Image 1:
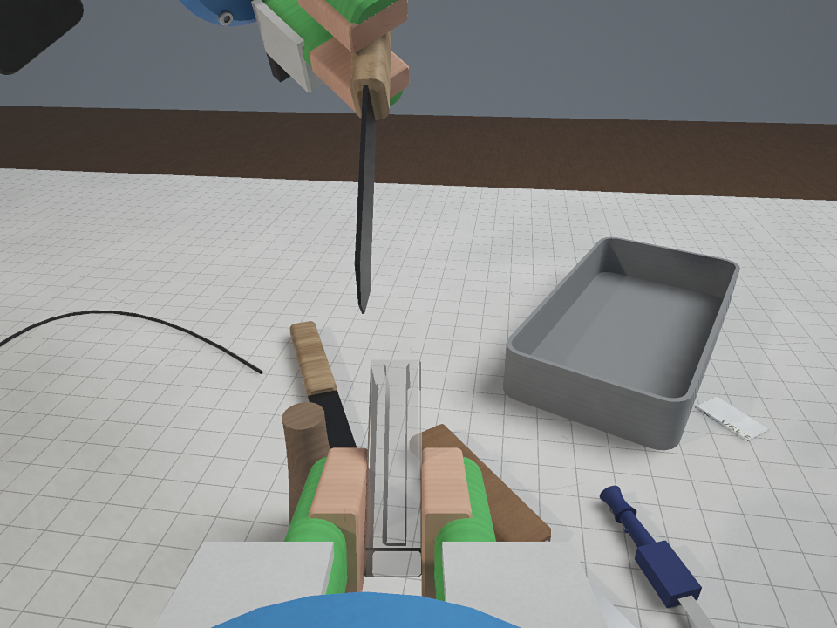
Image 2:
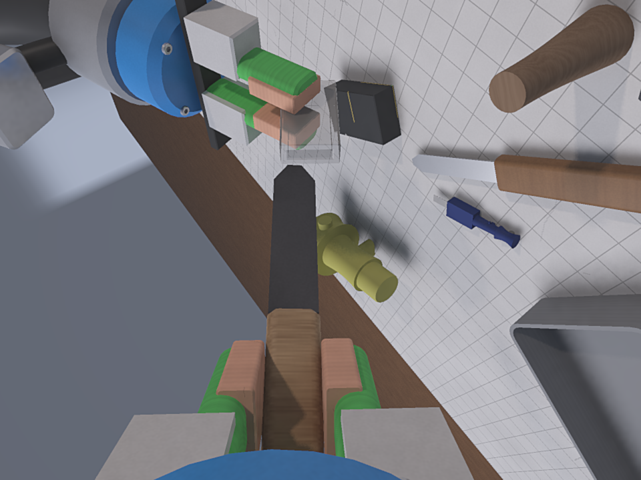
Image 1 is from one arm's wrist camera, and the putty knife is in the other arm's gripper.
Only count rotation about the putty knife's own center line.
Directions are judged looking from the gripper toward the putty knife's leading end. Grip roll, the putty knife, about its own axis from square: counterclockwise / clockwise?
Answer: Clockwise
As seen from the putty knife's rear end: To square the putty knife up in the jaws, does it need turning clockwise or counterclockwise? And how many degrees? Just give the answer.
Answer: Counterclockwise, 5°
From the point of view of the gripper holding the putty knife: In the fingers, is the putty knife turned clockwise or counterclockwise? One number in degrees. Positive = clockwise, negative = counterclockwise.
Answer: 5
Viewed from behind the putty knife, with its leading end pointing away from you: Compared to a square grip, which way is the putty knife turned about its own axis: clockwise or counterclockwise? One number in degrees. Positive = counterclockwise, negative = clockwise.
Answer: -5
